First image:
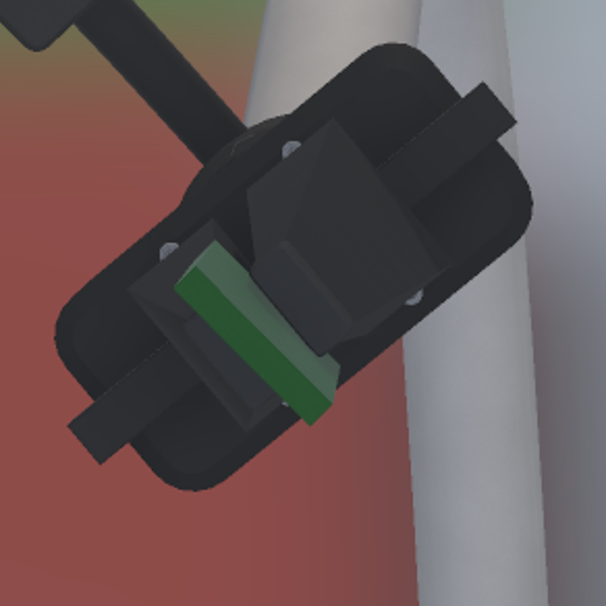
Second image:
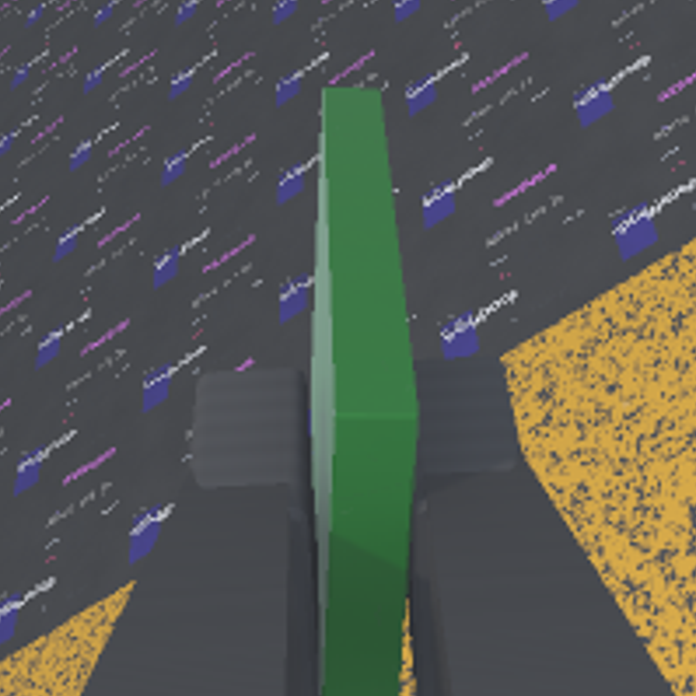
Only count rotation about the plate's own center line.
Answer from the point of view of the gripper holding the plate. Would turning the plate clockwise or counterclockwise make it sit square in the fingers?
counterclockwise
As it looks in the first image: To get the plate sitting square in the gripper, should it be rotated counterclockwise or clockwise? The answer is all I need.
clockwise
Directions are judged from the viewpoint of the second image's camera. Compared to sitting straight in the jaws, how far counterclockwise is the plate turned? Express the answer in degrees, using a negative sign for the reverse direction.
-5
